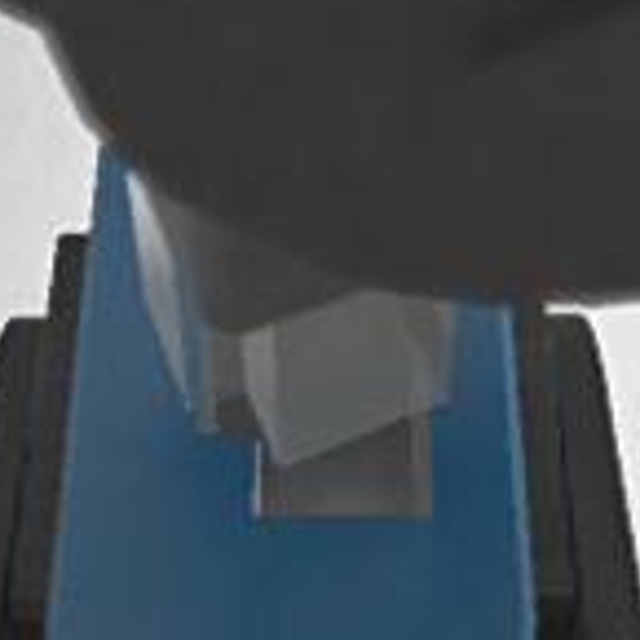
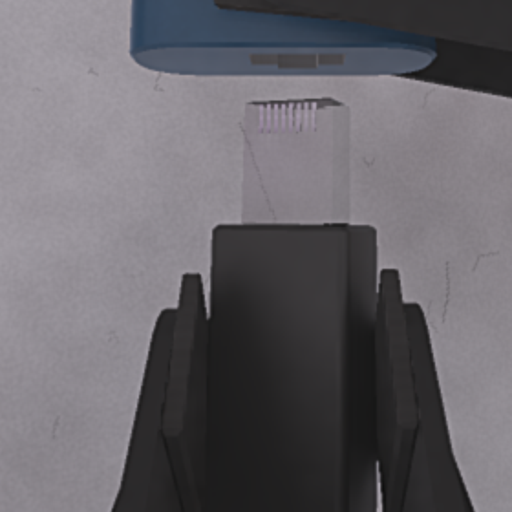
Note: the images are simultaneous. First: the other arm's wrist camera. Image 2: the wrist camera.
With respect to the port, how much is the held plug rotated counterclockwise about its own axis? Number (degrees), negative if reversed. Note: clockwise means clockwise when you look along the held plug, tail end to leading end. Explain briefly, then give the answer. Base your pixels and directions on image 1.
Across its leading end, its midline runs from (194, 347) to (407, 266)
Matched to the port, that would run from (188, 306) to (418, 305)
So it's rolled about 23° counterclockwise
Answer: 23
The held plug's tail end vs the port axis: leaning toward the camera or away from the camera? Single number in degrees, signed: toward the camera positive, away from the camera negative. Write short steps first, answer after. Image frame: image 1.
Leading end at (303, 305)
10 mm back along its center line: (300, 153)
If it were straight, that would be at (300, 157)
The difference has a component of 3.8 px away from the camera
At about 24.54 px/mm, that's 3.8 / 24.54 = 0.2 mm
Its tail end leans asin(0.2 / 10) = 1° that way, so its leading end points toward the camera
Answer: -1
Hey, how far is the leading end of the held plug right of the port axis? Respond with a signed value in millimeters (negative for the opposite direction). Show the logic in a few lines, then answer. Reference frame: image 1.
Leading end at (303, 305), port at (342, 370)
Gap along the axis ≈ 5.3 mm
Pushed straight in, it lands at (304, 372)
Its miss has a component of 38.2 px left
Scale that way ≈ 24.7 px/mm
Offset = 38.2 / 24.7 = 1.5 mm
Answer: -1.5
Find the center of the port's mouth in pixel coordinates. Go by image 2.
(297, 59)
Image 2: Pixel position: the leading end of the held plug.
(298, 103)
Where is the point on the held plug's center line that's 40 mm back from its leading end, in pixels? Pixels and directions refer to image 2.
(292, 443)
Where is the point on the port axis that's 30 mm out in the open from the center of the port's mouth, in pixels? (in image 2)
(297, 308)
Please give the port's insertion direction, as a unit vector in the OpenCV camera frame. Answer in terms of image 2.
[-0.01, -0.99, 0.17]
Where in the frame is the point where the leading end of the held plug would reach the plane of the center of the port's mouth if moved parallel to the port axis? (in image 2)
(298, 62)
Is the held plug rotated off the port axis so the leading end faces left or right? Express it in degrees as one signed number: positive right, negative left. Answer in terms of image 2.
1
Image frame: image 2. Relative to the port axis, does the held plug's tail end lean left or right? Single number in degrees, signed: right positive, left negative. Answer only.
-1
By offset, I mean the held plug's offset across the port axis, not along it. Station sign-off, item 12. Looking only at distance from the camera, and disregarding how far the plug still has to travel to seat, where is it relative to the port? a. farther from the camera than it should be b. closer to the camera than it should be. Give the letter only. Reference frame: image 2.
a
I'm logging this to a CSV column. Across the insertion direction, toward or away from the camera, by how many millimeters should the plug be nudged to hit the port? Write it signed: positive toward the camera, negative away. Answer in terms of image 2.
1.5
